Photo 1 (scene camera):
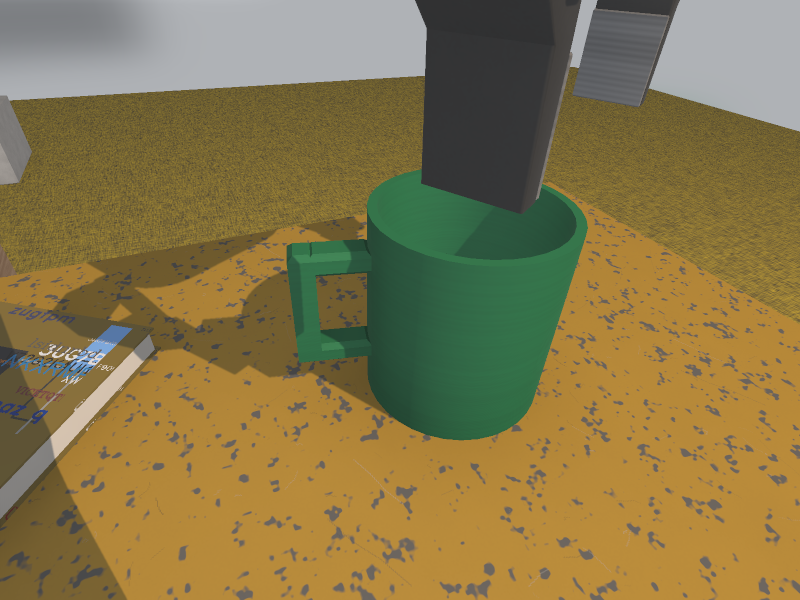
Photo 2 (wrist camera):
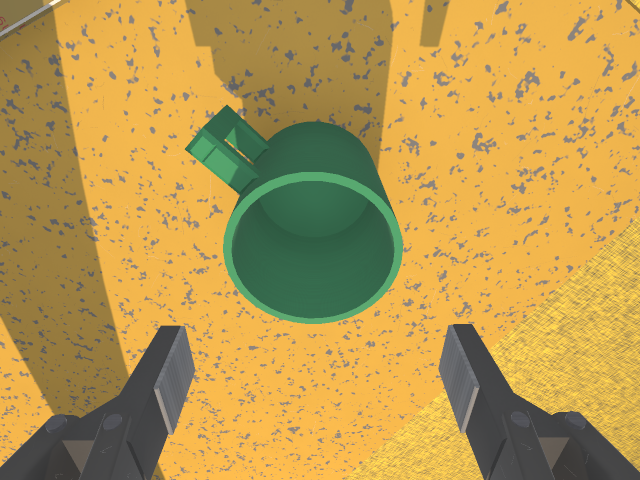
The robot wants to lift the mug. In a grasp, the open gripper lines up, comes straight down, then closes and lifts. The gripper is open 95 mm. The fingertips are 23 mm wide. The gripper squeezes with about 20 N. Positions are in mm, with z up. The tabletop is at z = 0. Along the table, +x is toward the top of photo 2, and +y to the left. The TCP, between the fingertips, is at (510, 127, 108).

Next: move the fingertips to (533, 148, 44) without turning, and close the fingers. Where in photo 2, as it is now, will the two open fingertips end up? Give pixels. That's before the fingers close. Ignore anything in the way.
(177, 216) and (370, 216)

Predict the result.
A finger hits the mug on the way in.

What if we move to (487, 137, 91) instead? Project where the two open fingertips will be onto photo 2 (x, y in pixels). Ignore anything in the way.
(188, 354) and (400, 353)

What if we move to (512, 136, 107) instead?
(167, 340) and (419, 339)

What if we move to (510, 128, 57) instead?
(219, 270) and (411, 269)

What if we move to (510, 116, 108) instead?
(219, 348) and (470, 347)

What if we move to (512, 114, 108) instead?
(225, 343) and (478, 342)

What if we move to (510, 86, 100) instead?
(299, 331) and (537, 330)

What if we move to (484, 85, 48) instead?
(307, 298) and (479, 298)

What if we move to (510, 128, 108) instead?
(187, 348) and (439, 347)
